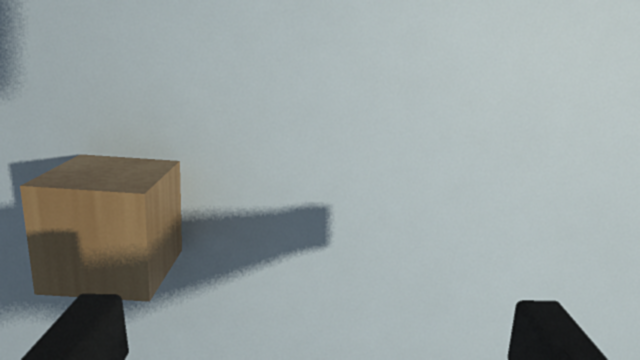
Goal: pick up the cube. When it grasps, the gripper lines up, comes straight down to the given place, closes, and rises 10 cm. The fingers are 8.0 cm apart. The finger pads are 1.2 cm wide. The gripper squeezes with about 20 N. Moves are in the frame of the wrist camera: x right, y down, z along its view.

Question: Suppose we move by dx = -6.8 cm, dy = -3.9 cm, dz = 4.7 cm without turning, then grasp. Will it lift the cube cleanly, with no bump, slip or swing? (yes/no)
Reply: no
